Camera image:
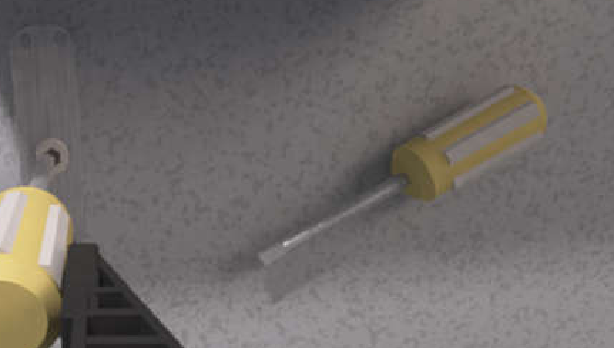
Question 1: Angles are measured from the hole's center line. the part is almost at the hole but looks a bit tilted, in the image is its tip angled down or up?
its tip is angled up.
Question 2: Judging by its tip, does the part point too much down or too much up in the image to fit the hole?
up
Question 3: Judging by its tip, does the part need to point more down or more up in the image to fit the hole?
down
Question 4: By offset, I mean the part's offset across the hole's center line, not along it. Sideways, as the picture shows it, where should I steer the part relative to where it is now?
Further right
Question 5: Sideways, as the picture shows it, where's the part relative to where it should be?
Too far left
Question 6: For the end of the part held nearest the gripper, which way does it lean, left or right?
left
